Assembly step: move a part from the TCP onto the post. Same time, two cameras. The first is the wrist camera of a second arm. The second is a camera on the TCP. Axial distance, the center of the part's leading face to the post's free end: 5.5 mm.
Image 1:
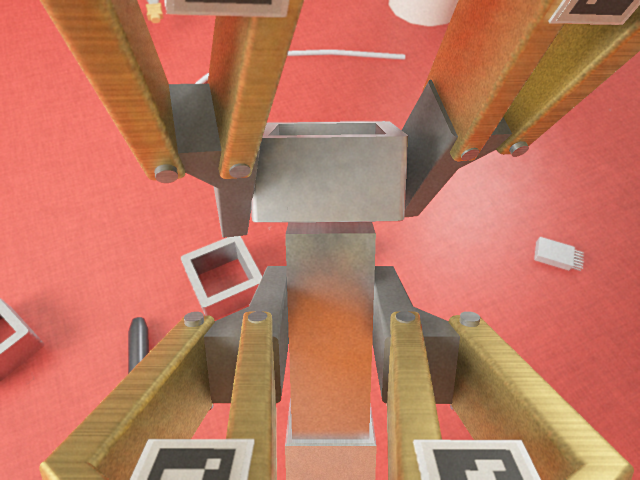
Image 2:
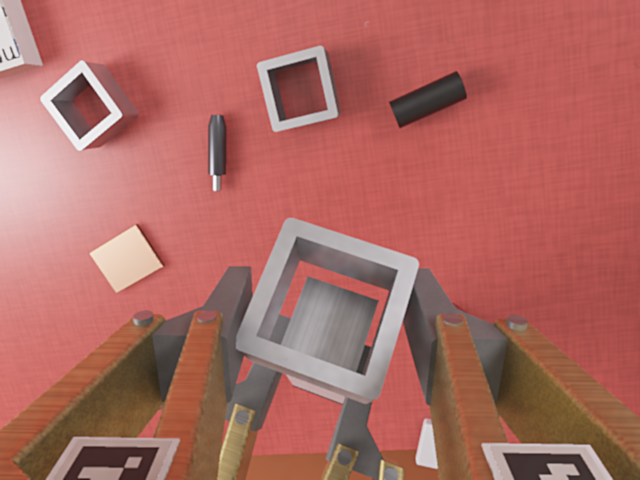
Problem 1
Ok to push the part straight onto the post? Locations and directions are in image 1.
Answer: Yes. It's lined up and straight, so guide it straight on.
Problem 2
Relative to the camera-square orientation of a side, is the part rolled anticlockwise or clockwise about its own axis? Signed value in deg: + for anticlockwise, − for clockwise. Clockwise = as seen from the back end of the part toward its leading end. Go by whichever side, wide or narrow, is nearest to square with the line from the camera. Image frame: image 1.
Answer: 0.0
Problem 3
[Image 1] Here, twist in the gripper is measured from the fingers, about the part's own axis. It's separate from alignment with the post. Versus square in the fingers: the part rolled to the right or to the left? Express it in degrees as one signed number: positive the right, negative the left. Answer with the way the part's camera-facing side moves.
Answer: -18.9
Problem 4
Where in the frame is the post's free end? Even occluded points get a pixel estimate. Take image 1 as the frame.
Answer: (330, 220)
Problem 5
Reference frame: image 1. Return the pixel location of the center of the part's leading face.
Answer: (327, 202)
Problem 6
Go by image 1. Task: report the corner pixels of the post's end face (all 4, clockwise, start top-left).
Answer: (291, 209), (368, 209), (375, 233), (285, 233)
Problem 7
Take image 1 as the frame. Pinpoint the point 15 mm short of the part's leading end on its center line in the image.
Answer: (327, 151)
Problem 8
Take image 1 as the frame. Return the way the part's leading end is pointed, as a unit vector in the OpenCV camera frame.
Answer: [0.01, 0.94, 0.33]
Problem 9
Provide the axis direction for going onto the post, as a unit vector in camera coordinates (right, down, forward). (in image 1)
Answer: [0.01, 0.95, 0.33]
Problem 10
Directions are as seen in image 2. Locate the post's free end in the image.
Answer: (330, 323)
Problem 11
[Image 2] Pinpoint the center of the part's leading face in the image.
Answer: (328, 319)
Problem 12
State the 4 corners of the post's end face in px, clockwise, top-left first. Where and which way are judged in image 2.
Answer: (307, 275), (379, 300), (355, 374), (280, 346)
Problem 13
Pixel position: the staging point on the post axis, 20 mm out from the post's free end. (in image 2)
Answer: (331, 308)
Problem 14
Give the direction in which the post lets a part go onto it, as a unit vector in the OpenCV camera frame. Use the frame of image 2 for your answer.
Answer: [0.00, 0.37, 0.93]
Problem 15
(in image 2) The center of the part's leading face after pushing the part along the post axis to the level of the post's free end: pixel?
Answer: (328, 323)
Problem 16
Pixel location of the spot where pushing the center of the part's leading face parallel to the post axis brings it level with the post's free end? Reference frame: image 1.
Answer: (327, 220)
